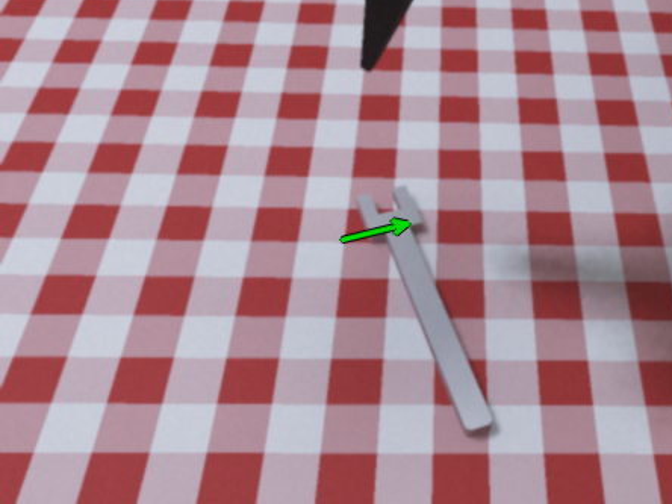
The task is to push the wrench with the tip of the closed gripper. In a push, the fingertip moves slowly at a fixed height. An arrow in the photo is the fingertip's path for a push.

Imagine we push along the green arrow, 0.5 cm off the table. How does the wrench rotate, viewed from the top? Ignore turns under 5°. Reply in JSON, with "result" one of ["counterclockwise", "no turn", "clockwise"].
{"result": "clockwise"}
